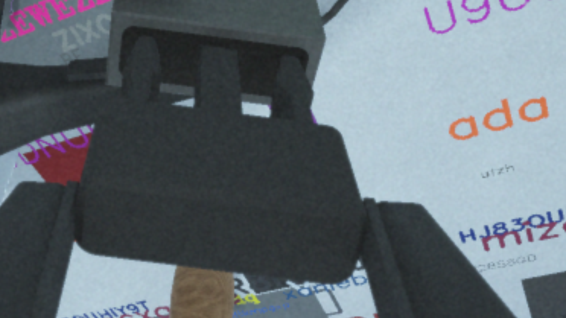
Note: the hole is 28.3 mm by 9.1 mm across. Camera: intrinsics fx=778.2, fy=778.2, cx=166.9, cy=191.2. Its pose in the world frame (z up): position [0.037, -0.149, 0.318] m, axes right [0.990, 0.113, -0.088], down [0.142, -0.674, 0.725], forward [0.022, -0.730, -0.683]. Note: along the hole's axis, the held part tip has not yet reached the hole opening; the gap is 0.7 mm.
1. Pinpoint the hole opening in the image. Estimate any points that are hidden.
(212, 63)
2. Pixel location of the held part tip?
(215, 69)
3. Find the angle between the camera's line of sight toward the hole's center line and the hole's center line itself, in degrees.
30°
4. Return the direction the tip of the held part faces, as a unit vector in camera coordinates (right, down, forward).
[0.04, -0.54, 0.84]
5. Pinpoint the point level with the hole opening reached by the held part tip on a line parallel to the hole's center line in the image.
(215, 67)
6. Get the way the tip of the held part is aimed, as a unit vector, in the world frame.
[-0.02, -0.24, -0.97]
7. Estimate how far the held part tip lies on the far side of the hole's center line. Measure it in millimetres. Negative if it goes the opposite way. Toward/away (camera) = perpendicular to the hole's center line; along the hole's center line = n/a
0.6
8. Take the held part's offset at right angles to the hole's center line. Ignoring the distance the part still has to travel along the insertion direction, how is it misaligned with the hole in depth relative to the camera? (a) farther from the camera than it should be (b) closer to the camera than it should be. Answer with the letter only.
a
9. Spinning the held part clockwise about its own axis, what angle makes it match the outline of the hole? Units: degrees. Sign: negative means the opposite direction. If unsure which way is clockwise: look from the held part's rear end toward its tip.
0
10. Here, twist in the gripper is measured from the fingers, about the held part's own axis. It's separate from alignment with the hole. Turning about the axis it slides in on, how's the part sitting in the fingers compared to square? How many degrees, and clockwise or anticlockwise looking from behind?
5 degrees clockwise
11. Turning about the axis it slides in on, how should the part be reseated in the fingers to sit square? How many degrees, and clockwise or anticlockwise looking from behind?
5 degrees anticlockwise
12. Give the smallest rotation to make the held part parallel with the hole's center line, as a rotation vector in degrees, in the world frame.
[6, 1, 0]
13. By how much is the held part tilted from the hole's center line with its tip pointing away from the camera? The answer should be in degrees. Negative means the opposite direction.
6
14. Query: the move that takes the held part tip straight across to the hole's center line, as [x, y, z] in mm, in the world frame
[-0.4, 0.5, -0.1]
